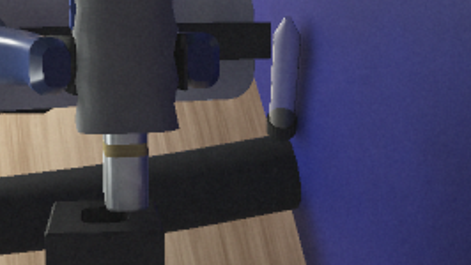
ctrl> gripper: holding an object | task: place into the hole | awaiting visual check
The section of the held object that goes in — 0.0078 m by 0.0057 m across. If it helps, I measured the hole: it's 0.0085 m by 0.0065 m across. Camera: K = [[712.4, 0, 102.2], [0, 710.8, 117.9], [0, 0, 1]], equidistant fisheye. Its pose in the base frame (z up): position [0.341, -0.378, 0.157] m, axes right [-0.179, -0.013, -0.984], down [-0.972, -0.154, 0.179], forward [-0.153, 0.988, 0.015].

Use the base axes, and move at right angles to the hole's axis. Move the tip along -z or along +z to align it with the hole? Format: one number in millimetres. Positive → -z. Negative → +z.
-3
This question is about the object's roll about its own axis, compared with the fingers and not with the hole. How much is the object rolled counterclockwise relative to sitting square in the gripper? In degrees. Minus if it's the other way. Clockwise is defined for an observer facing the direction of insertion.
-7
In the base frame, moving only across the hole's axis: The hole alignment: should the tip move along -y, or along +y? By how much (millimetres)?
+y, 2 mm
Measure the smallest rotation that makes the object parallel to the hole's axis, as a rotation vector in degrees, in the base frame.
[0, 0, 0]
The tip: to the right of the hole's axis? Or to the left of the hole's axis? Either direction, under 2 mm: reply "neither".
Right
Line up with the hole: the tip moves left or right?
Left
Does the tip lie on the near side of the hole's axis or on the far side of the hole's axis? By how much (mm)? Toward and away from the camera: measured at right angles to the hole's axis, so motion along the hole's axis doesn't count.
Near side, 2 mm
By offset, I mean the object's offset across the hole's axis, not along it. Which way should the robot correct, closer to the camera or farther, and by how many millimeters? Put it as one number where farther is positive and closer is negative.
+2 mm
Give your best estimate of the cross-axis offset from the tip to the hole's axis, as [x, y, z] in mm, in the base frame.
[0.4, 1.7, 3.0]
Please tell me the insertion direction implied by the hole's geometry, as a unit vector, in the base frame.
[-0.99, -0.02, 0.15]
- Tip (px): (126, 204)
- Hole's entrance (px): (104, 214)
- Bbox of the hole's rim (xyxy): [80, 206, 128, 223]
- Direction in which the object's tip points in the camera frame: [0.03, 0.99, 0.13]
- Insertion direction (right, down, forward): [0.03, 0.99, 0.13]
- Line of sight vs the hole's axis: 75°
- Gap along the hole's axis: 2 mm
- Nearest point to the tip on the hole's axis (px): (103, 201)
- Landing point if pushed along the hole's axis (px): (126, 217)
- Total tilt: 0°
